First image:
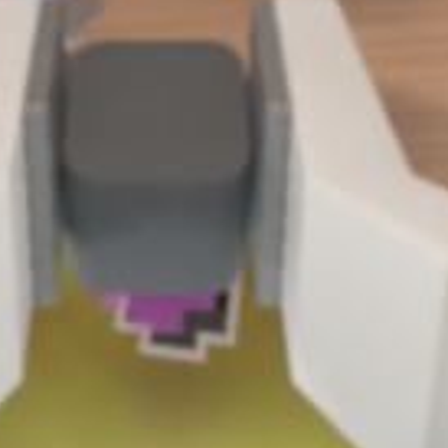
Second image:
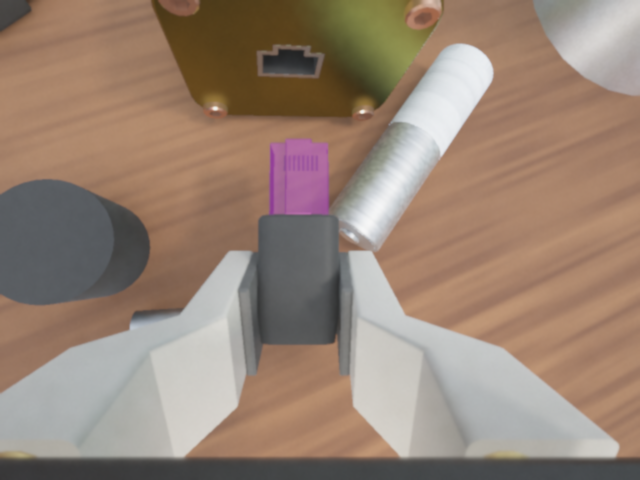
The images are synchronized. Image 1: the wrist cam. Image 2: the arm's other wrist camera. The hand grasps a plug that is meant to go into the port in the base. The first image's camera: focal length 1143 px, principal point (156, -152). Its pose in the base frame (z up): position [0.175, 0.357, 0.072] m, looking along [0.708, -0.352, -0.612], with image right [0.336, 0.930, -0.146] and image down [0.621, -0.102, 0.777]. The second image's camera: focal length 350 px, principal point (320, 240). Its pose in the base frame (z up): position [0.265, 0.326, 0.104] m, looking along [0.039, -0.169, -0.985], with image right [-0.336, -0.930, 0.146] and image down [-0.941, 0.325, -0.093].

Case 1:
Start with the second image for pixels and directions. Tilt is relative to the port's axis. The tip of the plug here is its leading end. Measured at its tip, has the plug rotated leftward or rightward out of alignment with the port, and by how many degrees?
Rightward, 3°
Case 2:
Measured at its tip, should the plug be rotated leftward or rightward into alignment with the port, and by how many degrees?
Leftward, 3°
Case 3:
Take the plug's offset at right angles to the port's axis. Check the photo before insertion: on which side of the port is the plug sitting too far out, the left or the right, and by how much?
The right, 1.4 mm
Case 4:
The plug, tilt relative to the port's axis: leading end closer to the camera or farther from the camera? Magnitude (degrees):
0°
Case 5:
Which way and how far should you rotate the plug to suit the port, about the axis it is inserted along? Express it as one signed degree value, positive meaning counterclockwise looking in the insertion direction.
-8°
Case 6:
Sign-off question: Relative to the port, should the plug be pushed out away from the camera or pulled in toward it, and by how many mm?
Out away from the camera, 4.6 mm
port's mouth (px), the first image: (179, 297)
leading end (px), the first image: (156, 277)
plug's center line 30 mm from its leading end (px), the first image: (156, 157)
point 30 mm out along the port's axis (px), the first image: (169, 201)
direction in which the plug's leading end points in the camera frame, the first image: [0.00, 0.63, 0.78]
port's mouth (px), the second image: (289, 65)
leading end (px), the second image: (300, 147)
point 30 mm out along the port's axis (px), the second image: (295, 195)
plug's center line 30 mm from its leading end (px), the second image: (299, 292)
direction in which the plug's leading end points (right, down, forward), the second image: [0.00, -1.00, 0.09]
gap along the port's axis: 21.0 mm
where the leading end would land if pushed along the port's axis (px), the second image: (295, 52)
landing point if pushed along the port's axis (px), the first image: (165, 337)
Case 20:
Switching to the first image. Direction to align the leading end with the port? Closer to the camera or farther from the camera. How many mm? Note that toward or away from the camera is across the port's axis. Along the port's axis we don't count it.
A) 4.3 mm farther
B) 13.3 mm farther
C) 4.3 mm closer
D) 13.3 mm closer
A
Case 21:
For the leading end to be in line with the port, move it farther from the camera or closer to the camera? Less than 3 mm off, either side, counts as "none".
farther
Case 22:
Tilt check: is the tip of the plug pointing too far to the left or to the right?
left
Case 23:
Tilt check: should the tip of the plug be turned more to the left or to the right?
right
